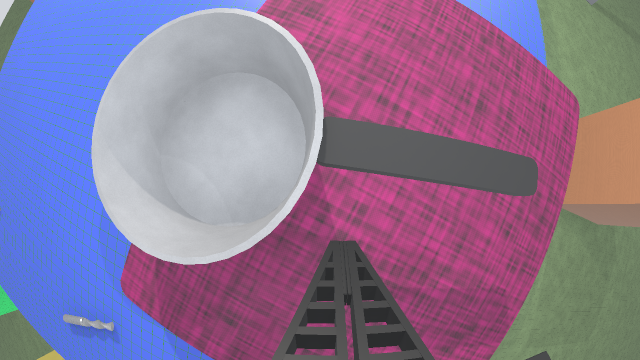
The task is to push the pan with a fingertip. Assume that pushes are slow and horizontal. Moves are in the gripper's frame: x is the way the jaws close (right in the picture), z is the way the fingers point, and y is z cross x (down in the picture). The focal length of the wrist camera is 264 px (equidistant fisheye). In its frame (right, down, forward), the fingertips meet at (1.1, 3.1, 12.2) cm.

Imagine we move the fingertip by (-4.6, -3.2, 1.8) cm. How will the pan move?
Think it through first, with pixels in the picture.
The push goes from (342, 246) to (247, 169).
In the picture, it goes mostly left.
The center of mass is at (224, 140). Projected to the push's height, it's at (203, 127).
The push's line passes through the center of mass.
Pushing left, through the center of mass, slides it with almost no turn.
Answer: It slides along with almost no turn.

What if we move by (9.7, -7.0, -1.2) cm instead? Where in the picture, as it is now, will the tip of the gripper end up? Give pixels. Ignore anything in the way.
(562, 123)

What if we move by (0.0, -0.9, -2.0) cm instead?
(346, 262)

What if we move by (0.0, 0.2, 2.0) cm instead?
(340, 225)

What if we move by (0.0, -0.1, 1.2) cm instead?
(341, 229)
